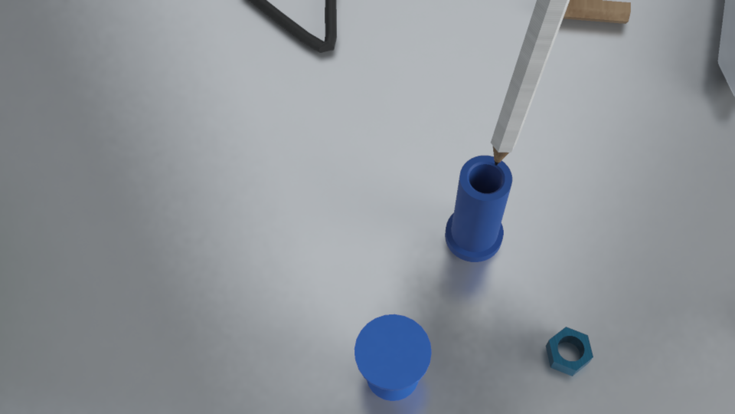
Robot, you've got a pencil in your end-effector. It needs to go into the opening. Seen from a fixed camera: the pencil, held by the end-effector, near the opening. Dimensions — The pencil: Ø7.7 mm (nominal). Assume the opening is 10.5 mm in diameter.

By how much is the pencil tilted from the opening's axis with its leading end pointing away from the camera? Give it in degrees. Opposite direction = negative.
-6

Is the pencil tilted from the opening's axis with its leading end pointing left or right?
Left

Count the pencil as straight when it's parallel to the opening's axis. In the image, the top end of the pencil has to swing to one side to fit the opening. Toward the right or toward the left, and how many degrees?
Toward the left, 4°

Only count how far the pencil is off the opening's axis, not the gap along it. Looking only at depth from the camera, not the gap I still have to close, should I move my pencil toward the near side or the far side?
Toward the near side.

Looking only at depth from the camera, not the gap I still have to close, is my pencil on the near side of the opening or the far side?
It's on the far side.
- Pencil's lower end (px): (496, 164)
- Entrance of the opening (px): (486, 177)
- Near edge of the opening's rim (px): (482, 192)
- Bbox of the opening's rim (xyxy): [469, 163, 503, 192]
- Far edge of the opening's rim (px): (489, 163)
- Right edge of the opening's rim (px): (502, 181)
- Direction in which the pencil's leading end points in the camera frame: [-0.07, 0.53, 0.84]
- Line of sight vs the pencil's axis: 38°
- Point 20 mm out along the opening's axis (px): (493, 143)
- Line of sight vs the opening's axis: 30°
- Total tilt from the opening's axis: 7°
